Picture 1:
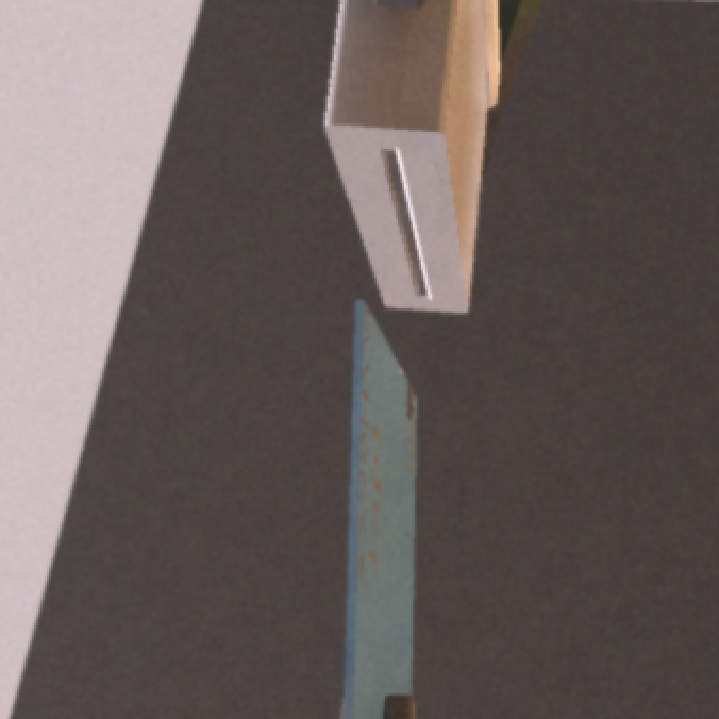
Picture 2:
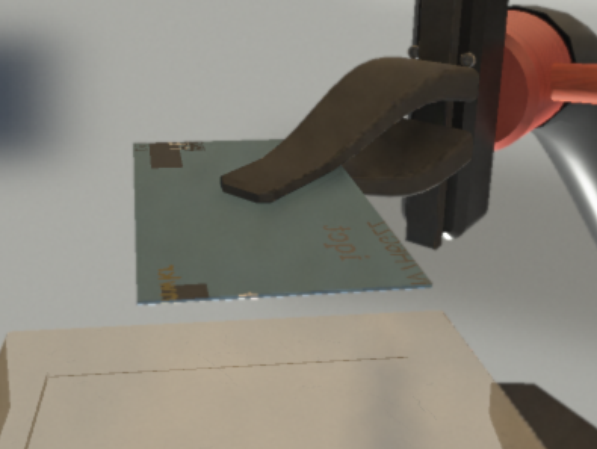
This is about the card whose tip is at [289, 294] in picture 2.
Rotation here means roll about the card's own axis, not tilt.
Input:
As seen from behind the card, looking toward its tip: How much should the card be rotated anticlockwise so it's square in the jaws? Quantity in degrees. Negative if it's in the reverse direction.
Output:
-1
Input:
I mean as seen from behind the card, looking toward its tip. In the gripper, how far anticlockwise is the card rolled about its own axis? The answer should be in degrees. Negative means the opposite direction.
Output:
+1
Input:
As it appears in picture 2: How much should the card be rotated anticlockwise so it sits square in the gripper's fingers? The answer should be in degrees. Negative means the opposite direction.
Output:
+1
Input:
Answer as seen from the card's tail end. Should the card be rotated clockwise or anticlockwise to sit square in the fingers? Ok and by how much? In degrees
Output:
Clockwise, 1°
